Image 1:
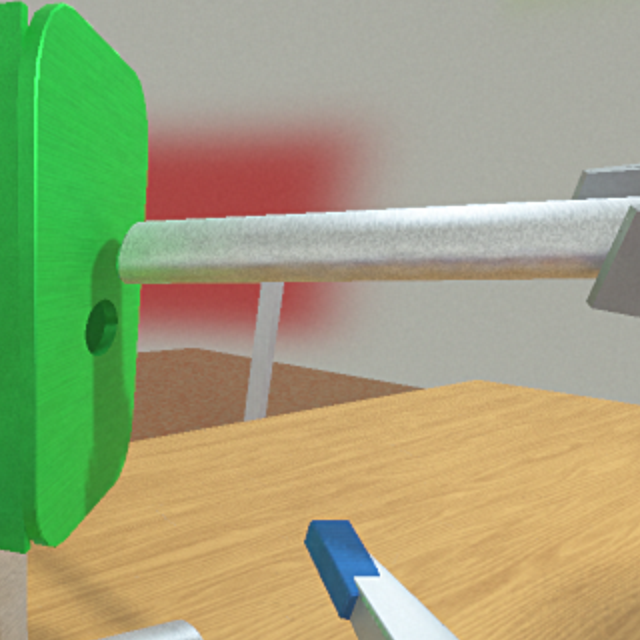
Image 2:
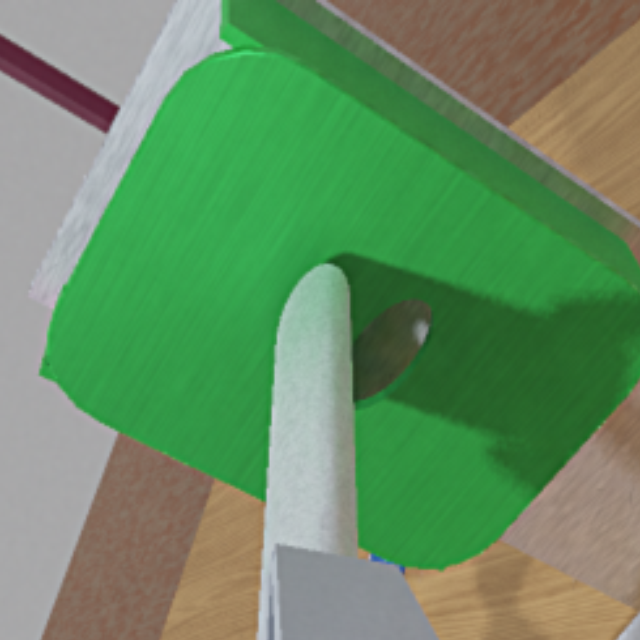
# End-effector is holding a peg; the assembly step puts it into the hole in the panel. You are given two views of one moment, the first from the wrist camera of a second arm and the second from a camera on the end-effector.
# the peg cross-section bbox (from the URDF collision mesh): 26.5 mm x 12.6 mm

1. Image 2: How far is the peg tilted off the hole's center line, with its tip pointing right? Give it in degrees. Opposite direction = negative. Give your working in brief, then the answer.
Tip at (312, 325)
50 mm back along its center line: (309, 478)
If it were straight, that would be at (326, 474)
The difference has a component of 17.4 px left
At about 6.26 px/mm, that's 17.4 / 6.26 = 2.8 mm
Its tail end leans asin(2.8 / 50) = 3° that way, so its tip points right
Answer: 3

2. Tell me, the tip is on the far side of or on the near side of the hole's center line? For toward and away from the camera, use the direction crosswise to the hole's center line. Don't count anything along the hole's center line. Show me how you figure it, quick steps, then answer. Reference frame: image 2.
Image 2: tip at (312, 325), hole at (384, 356)
Image 1: tip at (132, 252), hole at (102, 327)
Let g be the gap along the axis, d the offset away from image 2's camera, and s the offset to the right in image 2
s ≈ -13.1 mm
In image 2 it looks -8.3 mm out along the axis: 0.49 g + 0.87 d + 0.05 s = -8.3
In image 1 it looks 5.9 mm out along the axis: 0.96 g - 0.2 d + 0.21 s = 5.9
Solving: g = 6.4 mm, d = -12.4 mm
Answer: Near side

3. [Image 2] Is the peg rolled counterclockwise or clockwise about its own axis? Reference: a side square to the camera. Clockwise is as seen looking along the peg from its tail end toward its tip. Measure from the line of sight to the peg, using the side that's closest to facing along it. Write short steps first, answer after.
Across its tip, its midline runs from (285, 317) to (339, 332)
Square to the camera, that would run from (284, 324) to (341, 326)
So it's rolled about 15° clockwise
Answer: Clockwise

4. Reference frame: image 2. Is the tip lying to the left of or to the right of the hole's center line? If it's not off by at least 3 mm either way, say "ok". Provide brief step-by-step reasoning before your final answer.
Tip at (312, 325), hole at (384, 356)
Gap along the axis ≈ 6.5 mm
Pushed straight in, it lands at (311, 309)
Its miss has a component of 65.8 px left
Scale that way ≈ 5.03 px/mm
Offset = 65.8 / 5.03 = 13.1 mm
Answer: Left

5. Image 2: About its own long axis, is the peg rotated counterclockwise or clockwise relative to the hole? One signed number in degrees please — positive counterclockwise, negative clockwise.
16

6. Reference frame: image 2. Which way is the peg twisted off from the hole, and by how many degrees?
Counterclockwise, 16°
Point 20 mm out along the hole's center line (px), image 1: (180, 332)
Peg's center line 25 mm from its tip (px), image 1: (237, 249)
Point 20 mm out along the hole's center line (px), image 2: (393, 408)
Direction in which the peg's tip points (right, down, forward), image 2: [-0.01, -0.68, 0.74]
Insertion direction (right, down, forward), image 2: [-0.07, -0.67, 0.74]
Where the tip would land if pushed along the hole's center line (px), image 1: (106, 252)

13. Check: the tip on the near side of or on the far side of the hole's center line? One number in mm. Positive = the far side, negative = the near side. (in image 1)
-0.1
